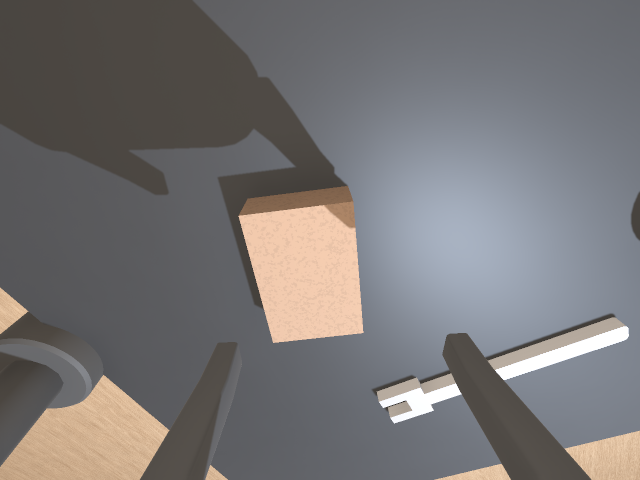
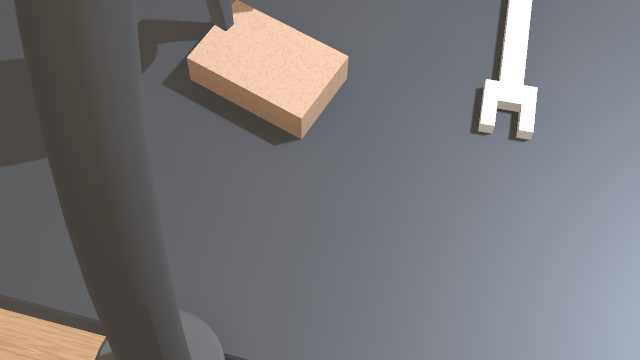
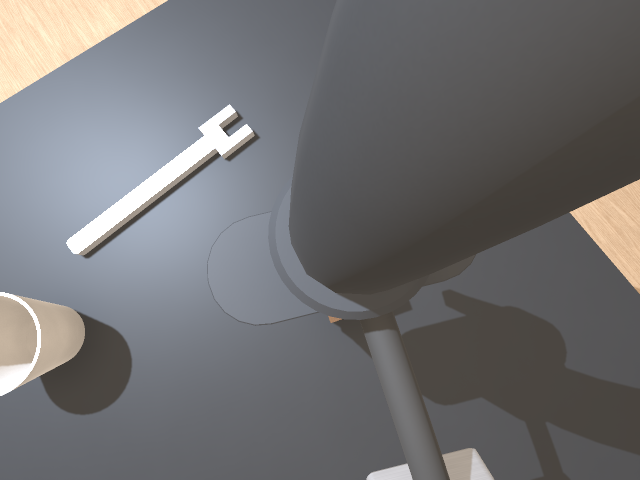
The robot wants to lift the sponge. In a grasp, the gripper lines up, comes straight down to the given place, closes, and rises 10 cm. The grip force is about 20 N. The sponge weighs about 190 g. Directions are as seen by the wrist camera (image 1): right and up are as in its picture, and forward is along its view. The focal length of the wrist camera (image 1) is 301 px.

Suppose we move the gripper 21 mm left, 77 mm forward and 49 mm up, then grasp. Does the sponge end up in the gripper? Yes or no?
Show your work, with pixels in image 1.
Open fingertips: [240, 245] and [372, 240]
Their height above the table: 9 mm
Way in: clear.
The fingers overlap it by 21 mm from their tips.
Width at the pads: 71 mm
Once gripped, the pads press on it about 5° from head-on.
Weight: about 190 g
Center of mass: [308, 269], 18 mm horizontally from the middle of where it's gripped
The pads can hold that.
Answer: Yes
